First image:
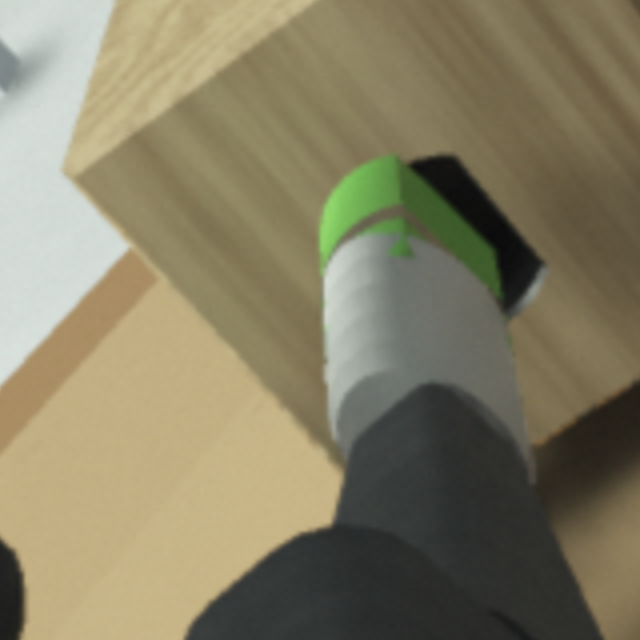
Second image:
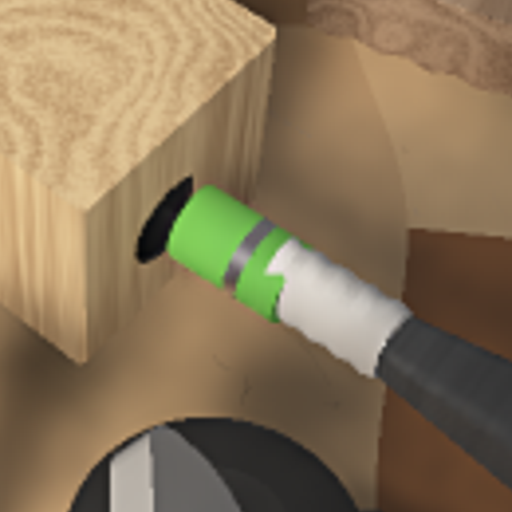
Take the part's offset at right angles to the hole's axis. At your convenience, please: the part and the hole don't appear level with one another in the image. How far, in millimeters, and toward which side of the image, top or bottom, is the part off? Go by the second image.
Toward the top, 2 mm
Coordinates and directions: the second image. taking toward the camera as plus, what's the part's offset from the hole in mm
+4 mm
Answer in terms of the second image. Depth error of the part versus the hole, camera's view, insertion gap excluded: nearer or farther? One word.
nearer
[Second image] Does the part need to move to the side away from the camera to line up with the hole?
Yes
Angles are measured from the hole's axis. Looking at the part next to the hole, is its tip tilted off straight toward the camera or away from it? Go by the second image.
Its tip is tilted off toward the camera.
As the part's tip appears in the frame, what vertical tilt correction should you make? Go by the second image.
Tip tilted up
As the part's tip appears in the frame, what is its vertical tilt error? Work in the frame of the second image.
Tip tilted down
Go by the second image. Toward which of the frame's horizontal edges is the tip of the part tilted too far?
Toward the bottom edge
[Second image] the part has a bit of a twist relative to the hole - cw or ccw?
ccw
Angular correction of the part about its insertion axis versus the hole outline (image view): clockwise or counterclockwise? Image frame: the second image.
clockwise
